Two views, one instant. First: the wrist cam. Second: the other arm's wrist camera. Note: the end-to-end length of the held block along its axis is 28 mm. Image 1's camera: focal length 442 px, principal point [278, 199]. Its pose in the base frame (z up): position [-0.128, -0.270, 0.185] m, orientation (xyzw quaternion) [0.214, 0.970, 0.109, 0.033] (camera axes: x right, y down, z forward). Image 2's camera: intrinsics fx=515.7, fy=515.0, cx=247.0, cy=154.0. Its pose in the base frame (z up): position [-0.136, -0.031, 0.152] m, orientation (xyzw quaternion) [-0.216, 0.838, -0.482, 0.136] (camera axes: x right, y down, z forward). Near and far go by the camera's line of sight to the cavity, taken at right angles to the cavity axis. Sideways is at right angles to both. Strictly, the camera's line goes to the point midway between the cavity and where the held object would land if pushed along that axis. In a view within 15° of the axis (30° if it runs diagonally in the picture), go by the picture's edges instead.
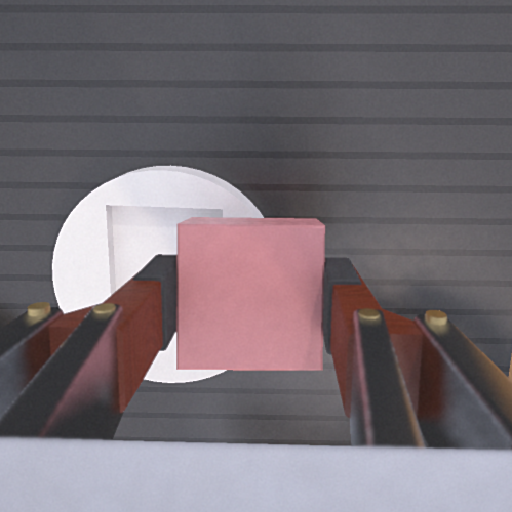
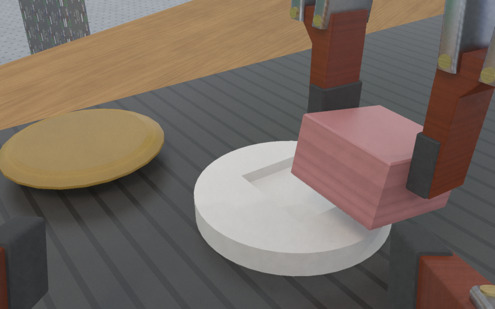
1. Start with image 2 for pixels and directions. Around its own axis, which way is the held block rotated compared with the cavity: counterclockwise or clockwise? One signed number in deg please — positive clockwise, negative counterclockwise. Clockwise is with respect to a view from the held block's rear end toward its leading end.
-1
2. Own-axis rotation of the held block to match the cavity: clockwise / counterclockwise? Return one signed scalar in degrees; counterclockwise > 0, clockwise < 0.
-1
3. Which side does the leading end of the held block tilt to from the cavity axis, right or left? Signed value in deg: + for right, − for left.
-9
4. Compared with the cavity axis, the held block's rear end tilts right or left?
Right
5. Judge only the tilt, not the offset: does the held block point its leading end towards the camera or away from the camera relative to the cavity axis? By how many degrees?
6 degrees towards
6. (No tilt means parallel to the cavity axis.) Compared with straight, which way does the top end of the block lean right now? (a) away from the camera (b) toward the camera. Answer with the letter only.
a
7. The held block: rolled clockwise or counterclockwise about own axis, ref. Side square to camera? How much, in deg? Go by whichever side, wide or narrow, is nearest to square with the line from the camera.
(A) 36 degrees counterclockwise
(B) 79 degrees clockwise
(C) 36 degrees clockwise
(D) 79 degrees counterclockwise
C
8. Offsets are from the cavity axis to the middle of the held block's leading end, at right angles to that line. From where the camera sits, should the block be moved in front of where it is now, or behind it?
behind
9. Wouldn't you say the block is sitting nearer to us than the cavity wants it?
Yes
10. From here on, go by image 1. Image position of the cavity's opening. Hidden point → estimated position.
[165, 262]
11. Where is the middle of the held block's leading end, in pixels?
[253, 278]
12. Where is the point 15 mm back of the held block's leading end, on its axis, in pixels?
[252, 288]
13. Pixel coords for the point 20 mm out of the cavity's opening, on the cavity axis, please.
[151, 281]
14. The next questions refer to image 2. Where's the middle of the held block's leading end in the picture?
[366, 190]
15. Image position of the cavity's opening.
[307, 181]
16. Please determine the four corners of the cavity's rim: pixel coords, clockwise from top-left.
[241, 175], [313, 149], [377, 188], [299, 222]
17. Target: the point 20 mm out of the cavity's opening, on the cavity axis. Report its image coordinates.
[309, 146]
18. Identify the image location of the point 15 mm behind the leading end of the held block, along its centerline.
[375, 159]
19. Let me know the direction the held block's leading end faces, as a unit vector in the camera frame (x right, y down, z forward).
[-0.16, 0.89, 0.42]
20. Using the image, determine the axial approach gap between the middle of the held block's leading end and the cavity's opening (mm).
15.2
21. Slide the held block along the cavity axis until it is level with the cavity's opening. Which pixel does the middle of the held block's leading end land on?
[363, 219]
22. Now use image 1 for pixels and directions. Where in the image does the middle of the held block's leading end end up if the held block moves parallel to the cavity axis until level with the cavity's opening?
[256, 264]
